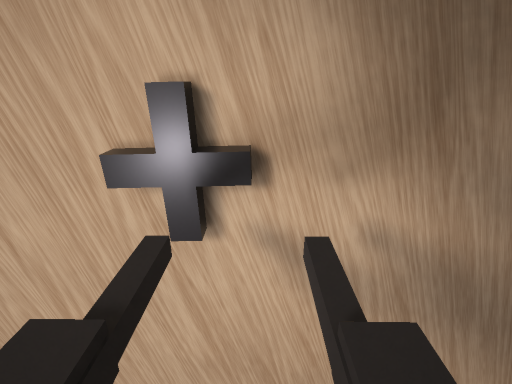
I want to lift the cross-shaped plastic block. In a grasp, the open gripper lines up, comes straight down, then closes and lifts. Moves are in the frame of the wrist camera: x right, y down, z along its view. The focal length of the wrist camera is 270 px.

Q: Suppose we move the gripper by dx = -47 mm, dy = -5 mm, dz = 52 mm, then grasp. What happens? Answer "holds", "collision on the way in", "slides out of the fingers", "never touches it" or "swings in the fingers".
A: holds

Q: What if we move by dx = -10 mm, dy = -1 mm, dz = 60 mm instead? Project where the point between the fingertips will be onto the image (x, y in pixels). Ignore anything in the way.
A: (228, 227)

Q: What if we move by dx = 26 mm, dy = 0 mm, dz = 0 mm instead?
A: (292, 245)

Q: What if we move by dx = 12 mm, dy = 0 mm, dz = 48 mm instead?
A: (261, 230)

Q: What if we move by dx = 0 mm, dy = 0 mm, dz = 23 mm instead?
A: (240, 237)
